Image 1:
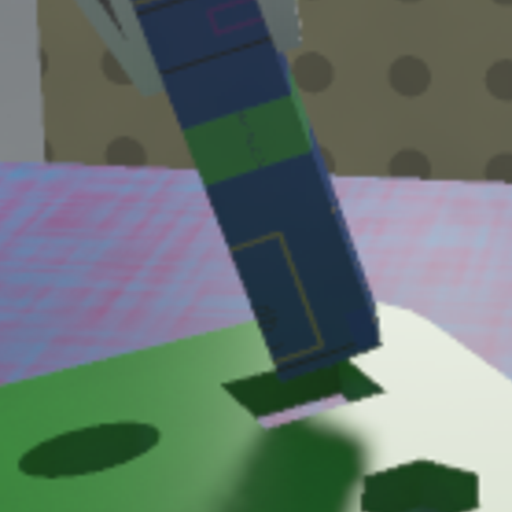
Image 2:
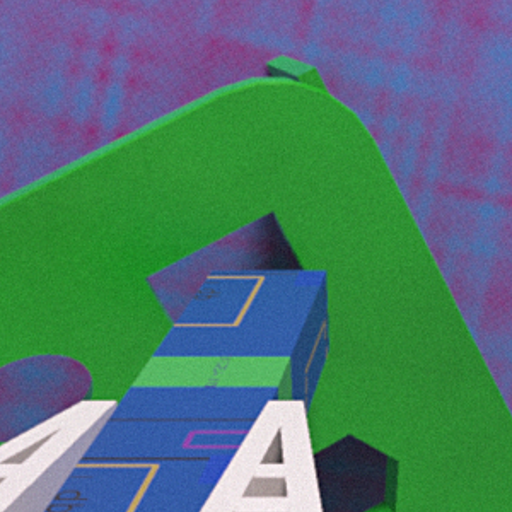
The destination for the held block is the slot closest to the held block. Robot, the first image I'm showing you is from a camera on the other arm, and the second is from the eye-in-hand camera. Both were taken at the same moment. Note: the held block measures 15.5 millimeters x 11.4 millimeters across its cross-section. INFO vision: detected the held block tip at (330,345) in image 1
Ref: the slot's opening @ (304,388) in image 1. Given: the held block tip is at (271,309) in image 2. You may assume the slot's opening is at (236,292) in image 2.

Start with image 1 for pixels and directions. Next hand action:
Tilt the held block's rear end 17° to the right and 5° away from the viewer, pivoting on its tip. Twist it 25° anticlockwise, as seen from its rear end. Move the held block 4 mm to the left. Then slide it straight in.
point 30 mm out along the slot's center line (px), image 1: (300,198)
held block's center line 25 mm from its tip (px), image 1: (276,201)
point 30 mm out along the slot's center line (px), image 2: (264,346)
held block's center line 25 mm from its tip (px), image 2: (237,376)
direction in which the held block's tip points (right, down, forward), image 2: [0.00, -0.27, 0.96]
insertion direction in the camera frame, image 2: [-0.30, -0.18, 0.94]
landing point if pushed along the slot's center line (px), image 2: (264,297)
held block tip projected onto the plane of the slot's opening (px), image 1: (331,389)
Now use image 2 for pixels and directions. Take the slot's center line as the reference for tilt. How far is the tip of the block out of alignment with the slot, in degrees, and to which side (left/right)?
17 degrees, right
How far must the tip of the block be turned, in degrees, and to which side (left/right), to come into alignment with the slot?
17 degrees, left
